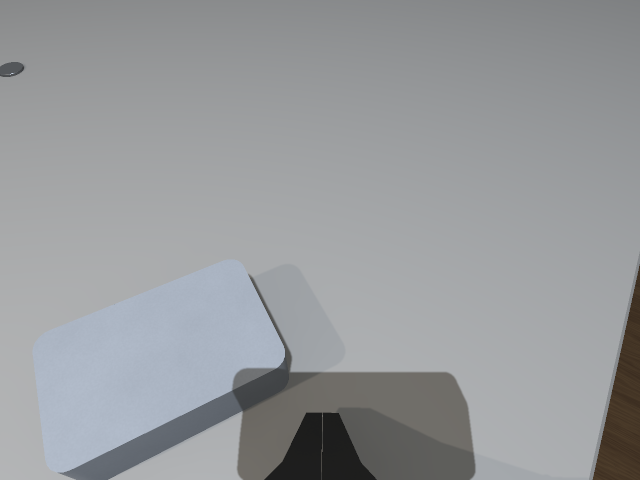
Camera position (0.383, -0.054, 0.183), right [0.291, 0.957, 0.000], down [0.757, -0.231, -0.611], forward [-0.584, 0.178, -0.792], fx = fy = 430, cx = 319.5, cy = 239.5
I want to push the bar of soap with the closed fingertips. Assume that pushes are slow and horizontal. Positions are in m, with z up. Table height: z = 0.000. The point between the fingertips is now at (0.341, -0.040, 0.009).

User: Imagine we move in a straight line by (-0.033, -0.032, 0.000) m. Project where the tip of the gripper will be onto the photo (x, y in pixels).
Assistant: (226, 367)

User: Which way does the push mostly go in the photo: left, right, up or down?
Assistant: left

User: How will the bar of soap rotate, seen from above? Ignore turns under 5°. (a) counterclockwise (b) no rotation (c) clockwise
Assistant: a
